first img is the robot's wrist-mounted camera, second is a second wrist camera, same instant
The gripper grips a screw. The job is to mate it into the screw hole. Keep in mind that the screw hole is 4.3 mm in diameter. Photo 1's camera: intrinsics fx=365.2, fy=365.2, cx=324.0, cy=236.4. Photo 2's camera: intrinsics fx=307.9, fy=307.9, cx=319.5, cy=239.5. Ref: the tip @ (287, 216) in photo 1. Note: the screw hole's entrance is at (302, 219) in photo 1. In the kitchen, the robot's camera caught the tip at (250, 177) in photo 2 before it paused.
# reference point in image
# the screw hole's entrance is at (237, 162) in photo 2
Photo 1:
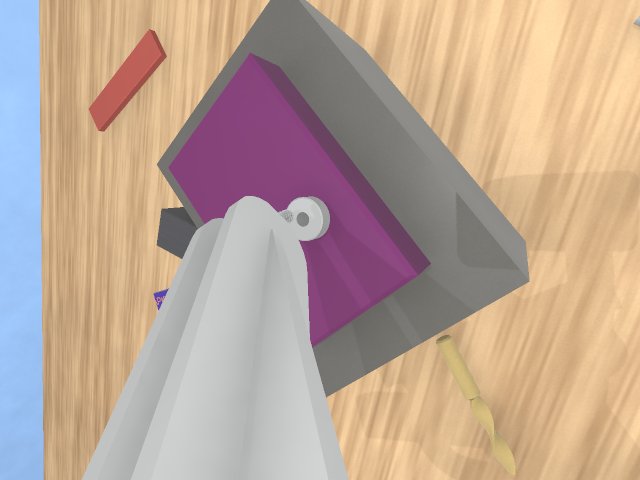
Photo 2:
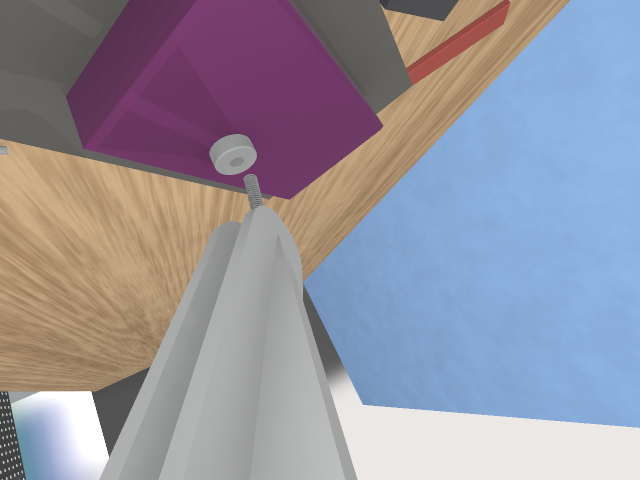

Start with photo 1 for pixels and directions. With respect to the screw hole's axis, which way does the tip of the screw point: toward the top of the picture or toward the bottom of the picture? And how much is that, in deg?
5.5 degrees up
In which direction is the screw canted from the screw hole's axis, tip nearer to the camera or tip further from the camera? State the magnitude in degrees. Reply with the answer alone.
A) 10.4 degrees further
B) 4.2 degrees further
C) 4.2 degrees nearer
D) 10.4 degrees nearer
A
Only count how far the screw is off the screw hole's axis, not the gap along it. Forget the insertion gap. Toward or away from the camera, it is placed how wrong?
Too far away from the camera
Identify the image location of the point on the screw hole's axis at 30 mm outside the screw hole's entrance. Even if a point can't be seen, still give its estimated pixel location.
(231, 232)
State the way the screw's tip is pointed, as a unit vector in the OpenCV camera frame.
[0.29, -0.21, 0.94]
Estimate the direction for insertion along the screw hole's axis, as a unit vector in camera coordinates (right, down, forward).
[0.47, -0.14, 0.87]
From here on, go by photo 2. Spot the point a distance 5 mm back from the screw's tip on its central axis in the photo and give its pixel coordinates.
(253, 191)
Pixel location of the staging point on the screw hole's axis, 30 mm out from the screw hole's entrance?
(279, 250)
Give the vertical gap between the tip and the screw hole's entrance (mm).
5
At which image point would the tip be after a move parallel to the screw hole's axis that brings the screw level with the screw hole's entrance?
(243, 162)
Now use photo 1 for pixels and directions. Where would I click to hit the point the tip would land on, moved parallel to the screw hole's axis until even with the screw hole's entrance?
(297, 214)
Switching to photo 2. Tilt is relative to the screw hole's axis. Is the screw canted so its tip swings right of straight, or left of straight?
Right
